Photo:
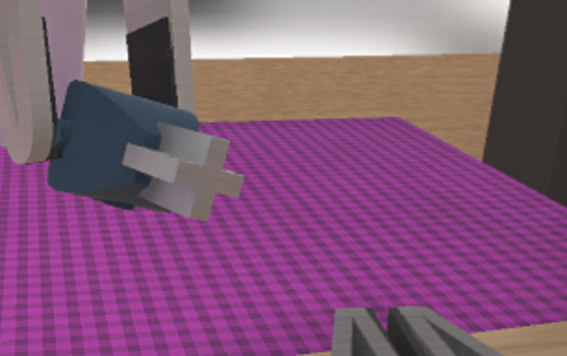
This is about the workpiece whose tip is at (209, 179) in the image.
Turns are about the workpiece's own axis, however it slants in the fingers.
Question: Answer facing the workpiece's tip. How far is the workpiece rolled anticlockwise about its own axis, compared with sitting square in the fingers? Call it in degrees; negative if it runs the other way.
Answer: -16
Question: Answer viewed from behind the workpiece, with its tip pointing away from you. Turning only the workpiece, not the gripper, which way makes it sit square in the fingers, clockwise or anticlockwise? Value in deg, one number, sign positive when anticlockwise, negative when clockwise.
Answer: -16
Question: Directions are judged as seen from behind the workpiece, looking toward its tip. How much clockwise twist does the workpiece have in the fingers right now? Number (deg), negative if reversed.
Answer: -16
